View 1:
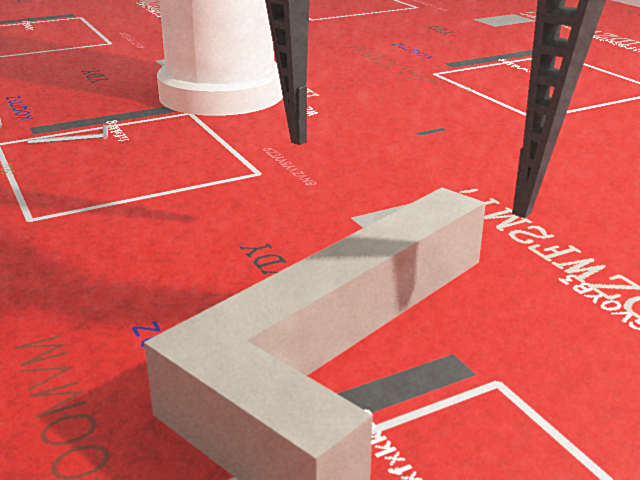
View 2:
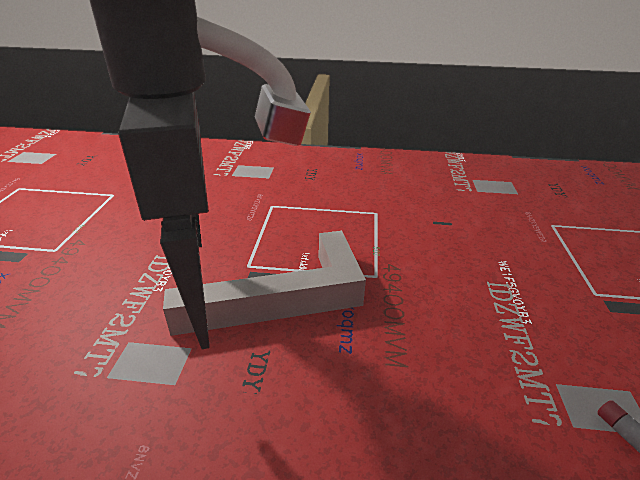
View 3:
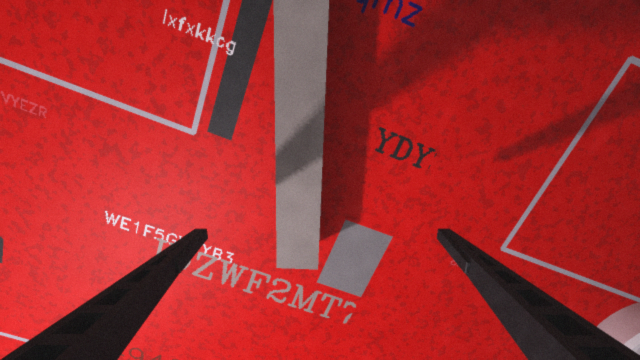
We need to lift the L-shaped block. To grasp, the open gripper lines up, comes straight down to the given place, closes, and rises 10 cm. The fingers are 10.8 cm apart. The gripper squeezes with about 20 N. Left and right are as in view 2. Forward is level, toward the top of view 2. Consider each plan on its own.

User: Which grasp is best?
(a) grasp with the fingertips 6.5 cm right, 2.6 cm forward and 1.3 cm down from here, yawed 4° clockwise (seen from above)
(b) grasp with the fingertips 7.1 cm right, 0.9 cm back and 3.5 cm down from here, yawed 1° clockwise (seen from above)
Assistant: (b)
